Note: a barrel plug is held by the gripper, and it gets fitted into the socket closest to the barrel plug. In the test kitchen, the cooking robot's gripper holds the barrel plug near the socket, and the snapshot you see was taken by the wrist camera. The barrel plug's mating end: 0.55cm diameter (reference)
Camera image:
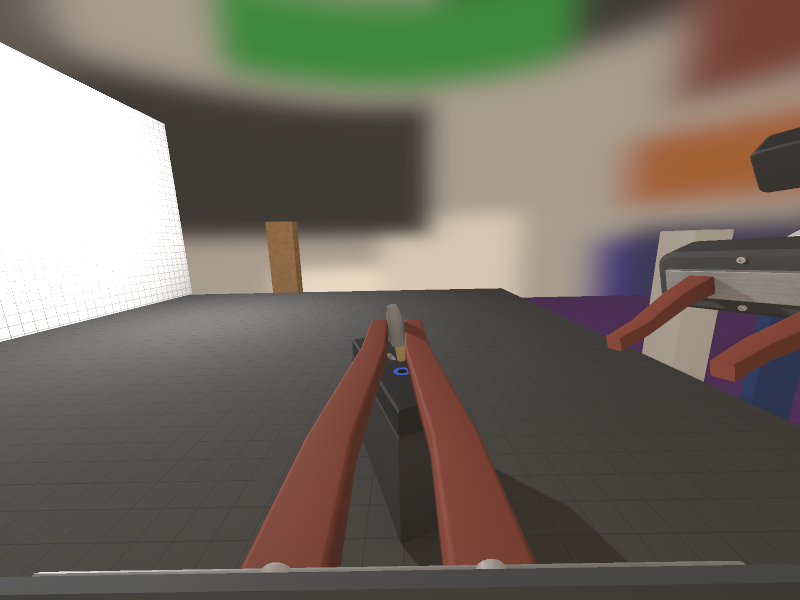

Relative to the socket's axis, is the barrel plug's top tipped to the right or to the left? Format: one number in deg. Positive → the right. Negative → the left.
-9
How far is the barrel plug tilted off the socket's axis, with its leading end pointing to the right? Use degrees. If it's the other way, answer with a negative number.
9
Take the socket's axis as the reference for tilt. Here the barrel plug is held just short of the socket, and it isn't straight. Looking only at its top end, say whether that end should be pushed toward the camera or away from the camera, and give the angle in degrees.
Away from the camera, 7°
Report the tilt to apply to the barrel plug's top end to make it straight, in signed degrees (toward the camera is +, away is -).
-7°
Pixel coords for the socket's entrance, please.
[402, 371]
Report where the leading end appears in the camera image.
[402, 360]
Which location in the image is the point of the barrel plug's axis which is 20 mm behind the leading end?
[396, 329]
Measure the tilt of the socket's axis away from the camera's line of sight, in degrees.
65°
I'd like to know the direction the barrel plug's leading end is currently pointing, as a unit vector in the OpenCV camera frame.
[0.17, 0.93, 0.32]
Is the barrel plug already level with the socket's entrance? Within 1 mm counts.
no
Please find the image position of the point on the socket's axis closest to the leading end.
[402, 358]
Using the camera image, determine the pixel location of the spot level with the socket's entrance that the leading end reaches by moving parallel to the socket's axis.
[402, 372]
